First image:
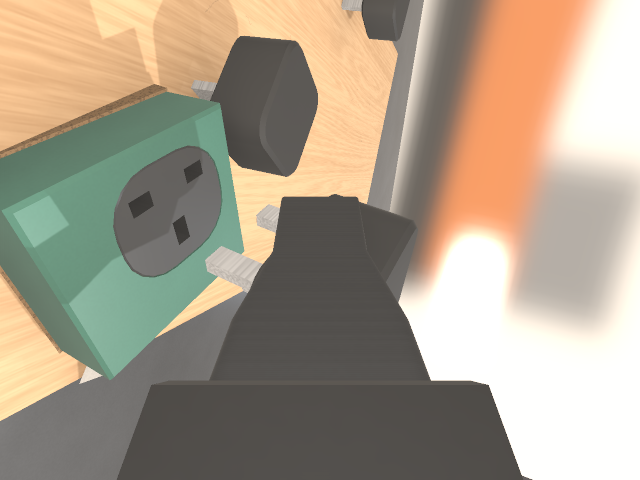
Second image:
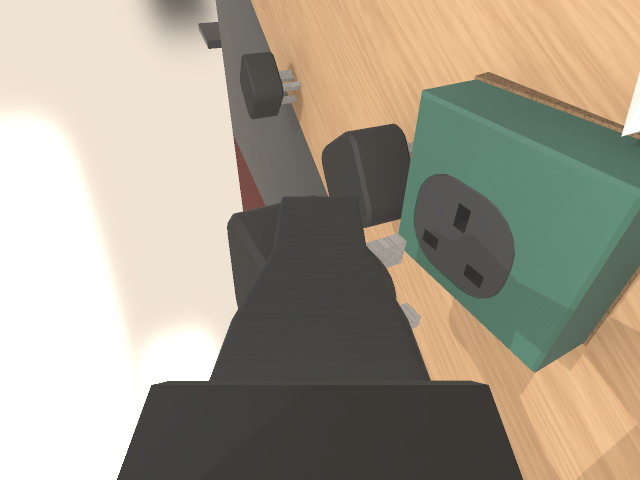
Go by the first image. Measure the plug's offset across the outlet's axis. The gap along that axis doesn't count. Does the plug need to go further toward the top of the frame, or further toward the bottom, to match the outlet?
Further toward the top
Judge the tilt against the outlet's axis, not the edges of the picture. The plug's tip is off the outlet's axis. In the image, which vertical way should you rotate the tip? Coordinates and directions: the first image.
Down
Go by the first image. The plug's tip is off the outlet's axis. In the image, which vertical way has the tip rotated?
Up
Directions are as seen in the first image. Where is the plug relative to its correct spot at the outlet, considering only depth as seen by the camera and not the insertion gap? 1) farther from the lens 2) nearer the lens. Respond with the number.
2
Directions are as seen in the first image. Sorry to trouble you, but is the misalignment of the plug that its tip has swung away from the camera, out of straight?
No
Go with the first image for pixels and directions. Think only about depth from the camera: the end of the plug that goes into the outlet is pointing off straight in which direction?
Toward the camera
